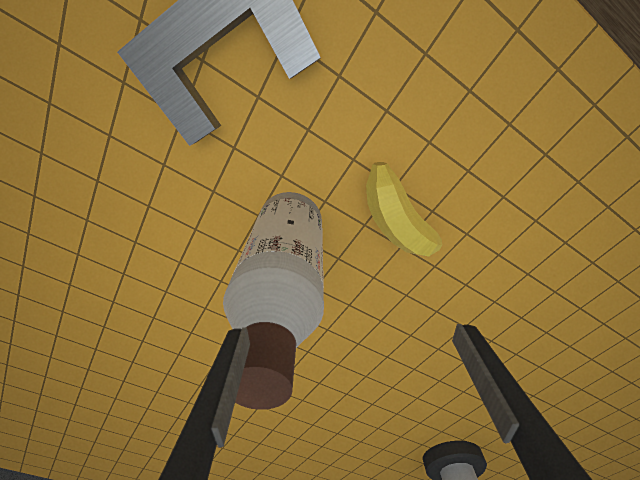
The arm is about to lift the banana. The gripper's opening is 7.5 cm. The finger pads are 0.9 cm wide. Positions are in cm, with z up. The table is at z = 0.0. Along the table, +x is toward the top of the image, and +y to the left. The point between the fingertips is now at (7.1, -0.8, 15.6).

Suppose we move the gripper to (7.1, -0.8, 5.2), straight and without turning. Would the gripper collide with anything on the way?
Yes.

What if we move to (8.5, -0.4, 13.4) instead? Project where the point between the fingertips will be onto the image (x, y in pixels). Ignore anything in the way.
(337, 267)

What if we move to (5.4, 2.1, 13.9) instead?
(280, 332)
